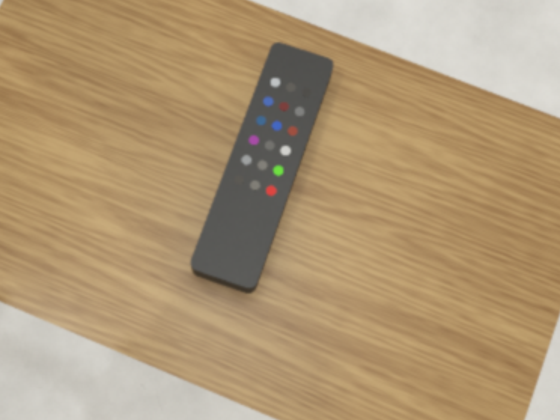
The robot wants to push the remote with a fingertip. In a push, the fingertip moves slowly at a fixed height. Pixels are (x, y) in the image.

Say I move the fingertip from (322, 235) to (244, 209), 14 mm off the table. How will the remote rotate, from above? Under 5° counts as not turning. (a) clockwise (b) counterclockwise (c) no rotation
a

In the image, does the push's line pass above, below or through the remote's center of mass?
Below it

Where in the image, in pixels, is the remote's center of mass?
(263, 165)

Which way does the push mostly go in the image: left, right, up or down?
left
